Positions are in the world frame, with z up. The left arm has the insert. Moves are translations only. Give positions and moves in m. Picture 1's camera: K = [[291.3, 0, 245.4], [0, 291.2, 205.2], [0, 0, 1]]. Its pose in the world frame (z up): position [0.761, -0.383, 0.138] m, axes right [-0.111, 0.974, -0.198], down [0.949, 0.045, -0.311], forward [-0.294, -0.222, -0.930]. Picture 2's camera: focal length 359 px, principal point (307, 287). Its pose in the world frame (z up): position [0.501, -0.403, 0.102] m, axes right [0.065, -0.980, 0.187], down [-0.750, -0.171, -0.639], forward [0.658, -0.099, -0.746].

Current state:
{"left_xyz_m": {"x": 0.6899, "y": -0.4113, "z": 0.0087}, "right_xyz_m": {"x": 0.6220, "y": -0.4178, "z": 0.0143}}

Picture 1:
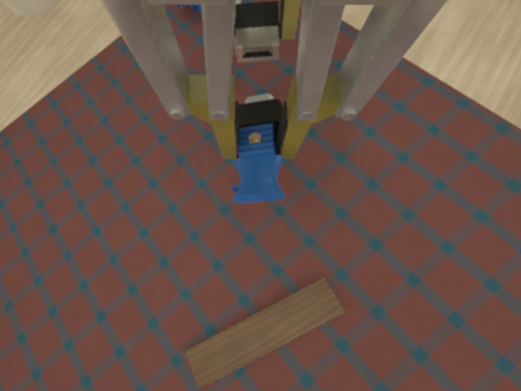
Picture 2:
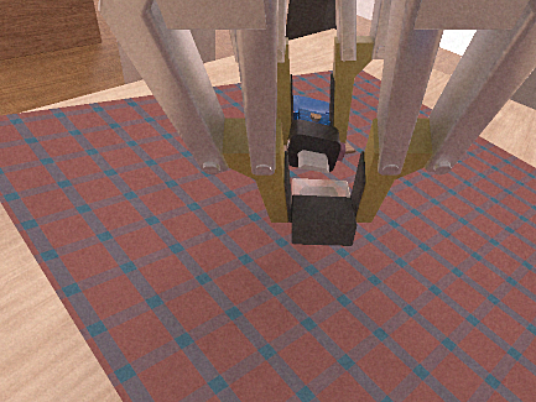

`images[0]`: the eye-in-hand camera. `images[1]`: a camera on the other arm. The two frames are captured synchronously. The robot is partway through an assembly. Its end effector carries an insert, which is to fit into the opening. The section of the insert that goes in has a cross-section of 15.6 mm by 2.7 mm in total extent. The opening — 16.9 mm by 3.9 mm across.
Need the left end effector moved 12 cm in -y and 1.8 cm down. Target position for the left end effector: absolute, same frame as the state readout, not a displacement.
{"x": 0.6899, "y": -0.5313, "z": -0.0093}
